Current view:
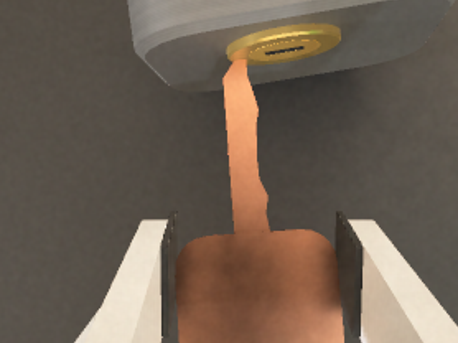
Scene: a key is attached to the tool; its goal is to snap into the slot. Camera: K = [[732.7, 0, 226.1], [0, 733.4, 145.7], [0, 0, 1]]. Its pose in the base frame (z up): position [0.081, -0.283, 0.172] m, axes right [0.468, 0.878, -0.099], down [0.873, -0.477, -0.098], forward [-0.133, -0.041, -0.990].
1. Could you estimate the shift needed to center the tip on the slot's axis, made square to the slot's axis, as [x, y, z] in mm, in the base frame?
[2.6, 7.3, 1.4]

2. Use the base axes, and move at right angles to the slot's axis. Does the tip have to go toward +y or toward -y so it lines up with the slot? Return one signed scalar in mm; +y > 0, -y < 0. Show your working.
Move to the right ≈ 7.7 mm, along [0.33, 0.94, -0.02]
Move away from the viewer ≈ -1.6 mm, along [-0.01, -0.02, -1.00]
y: 7.7 × 0.94 + -1.6 × -0.02 = 7.3 mm
So: 7.3

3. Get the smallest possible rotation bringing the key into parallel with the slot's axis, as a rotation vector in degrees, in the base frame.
[0, 0, 4]

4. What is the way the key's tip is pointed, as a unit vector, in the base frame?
[-0.91, 0.41, 0.00]

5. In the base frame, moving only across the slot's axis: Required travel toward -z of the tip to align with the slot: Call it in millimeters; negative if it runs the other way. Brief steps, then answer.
Move to the right ≈ 7.7 mm, along [0.33, 0.94, -0.02]
Move away from the viewer ≈ -1.6 mm, along [-0.01, -0.02, -1.00]
z: 7.7 × -0.02 + -1.6 × -1.0 = 1.4 mm
So: -1.4

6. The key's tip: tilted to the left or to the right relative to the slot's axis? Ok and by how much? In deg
Right, 4 deg
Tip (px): (240, 61)
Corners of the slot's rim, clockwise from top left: (264, 52), (304, 45), (303, 49), (265, 55)
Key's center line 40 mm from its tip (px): (258, 297)
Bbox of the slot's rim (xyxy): [264, 45, 304, 55]
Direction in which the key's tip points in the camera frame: [-0.07, -0.99, 0.10]

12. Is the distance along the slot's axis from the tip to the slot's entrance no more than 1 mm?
Yes
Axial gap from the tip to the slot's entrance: 0.2 mm
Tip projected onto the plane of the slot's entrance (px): (240, 60)
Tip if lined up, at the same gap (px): (284, 51)
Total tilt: 4 deg
